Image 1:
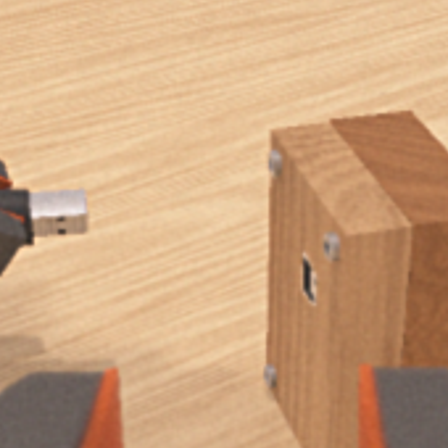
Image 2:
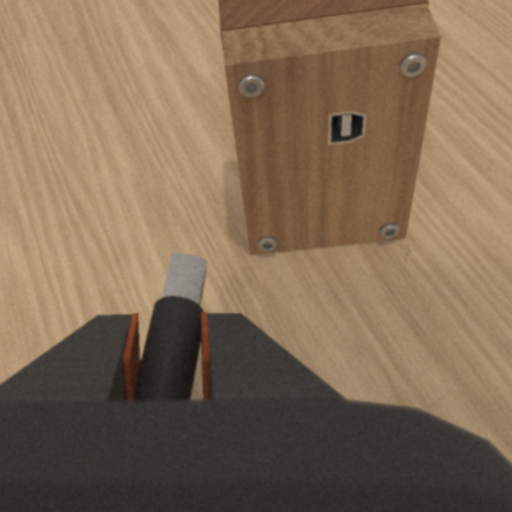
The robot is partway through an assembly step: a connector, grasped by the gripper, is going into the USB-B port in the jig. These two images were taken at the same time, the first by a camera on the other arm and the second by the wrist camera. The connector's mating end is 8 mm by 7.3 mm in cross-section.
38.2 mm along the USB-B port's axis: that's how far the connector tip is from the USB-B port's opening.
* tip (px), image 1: [87, 213]
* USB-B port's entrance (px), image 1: [309, 281]
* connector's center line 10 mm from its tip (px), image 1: [41, 216]
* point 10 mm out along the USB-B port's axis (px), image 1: [263, 288]
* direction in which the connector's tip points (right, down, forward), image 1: [0.99, -0.08, 0.15]
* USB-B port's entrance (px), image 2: [346, 127]
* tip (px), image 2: [189, 264]
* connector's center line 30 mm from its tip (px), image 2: [162, 393]
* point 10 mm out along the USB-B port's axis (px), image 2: [353, 155]
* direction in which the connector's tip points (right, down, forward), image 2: [0.14, -0.83, 0.54]
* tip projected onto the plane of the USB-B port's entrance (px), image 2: [188, 144]
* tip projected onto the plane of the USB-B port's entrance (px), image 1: [253, 191]
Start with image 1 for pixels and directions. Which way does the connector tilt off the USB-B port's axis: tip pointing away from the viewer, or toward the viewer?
toward
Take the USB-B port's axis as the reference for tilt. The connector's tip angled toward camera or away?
toward
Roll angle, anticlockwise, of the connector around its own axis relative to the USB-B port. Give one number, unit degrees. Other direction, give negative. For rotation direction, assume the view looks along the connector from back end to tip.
-8.8
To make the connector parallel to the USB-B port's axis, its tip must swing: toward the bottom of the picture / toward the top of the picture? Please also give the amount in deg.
up, 3.9 degrees
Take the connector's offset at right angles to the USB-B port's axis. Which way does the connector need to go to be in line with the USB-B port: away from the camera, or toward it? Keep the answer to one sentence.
It needs to go toward the camera.
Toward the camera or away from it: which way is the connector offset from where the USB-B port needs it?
Away
